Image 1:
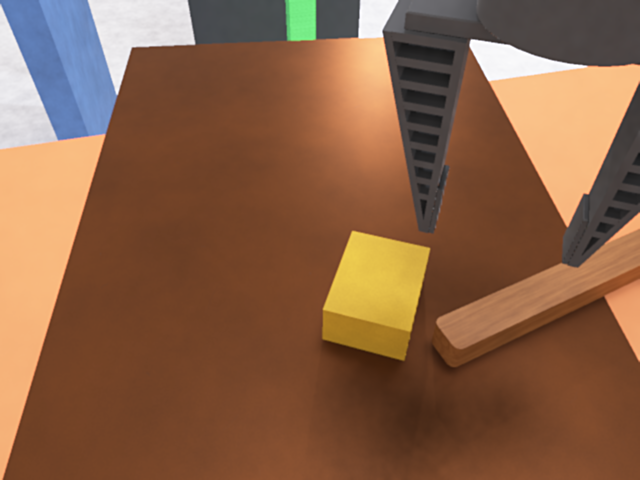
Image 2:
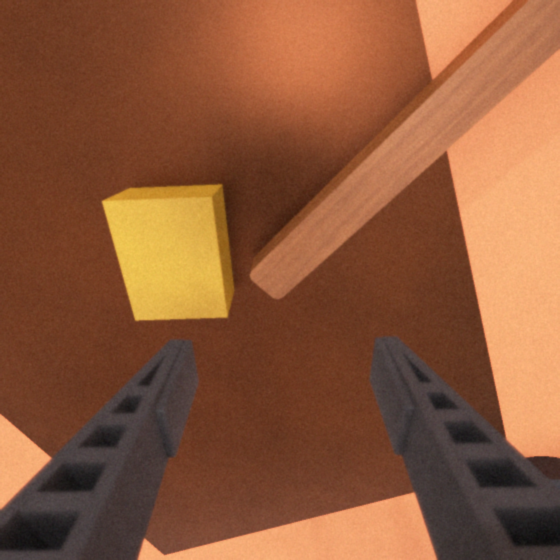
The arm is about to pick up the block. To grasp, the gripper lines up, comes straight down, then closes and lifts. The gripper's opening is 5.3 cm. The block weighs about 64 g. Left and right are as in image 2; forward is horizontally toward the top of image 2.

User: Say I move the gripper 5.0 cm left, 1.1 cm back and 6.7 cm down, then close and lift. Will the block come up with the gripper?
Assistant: Yes

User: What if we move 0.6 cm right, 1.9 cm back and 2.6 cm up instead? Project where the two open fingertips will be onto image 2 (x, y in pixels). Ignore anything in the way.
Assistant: (203, 486) and (410, 484)

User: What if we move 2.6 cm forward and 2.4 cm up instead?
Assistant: (152, 338) and (419, 335)
